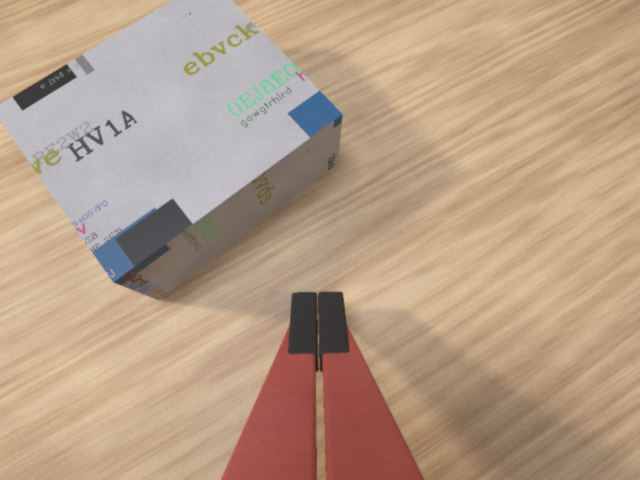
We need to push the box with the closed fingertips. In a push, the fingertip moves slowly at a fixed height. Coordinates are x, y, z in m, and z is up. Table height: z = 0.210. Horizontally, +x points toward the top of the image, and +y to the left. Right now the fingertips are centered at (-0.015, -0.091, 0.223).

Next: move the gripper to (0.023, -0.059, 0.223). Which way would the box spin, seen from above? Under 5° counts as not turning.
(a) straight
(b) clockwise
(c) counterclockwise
a

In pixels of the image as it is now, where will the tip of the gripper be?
(225, 191)
